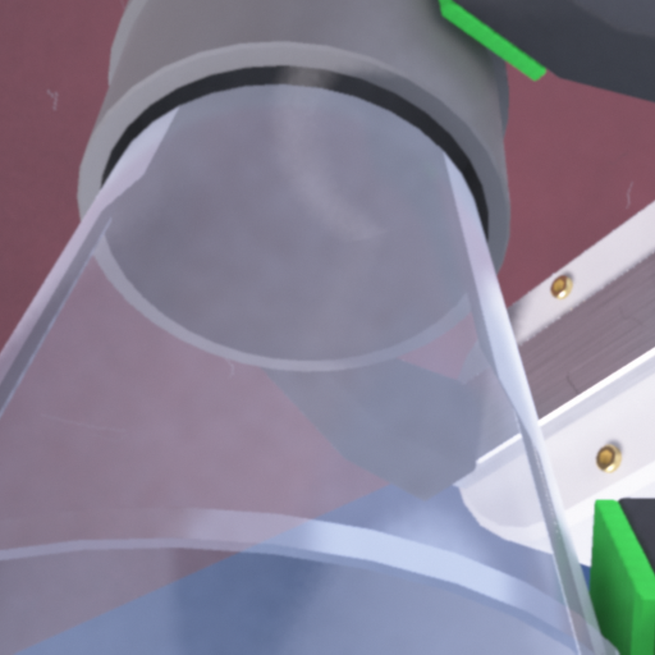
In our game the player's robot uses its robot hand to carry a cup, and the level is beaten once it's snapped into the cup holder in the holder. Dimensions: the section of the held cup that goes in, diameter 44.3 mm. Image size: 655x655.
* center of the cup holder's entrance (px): (295, 232)
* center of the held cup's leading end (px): (293, 244)
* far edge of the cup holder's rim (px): (280, 359)
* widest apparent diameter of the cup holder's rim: 391 px
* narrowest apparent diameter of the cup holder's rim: 291 px
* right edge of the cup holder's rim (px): (484, 256)
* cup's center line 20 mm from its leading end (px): (277, 371)
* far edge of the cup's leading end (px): (279, 365)
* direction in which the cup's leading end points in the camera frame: [0.01, -0.71, 0.71]
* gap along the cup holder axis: 2.7 mm
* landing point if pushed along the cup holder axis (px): (295, 229)
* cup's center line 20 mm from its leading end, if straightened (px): (278, 371)

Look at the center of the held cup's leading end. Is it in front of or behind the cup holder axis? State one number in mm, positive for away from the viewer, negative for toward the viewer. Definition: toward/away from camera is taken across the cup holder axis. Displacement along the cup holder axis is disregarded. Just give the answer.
-0.6

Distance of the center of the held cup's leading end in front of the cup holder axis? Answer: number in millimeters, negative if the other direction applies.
+0.6
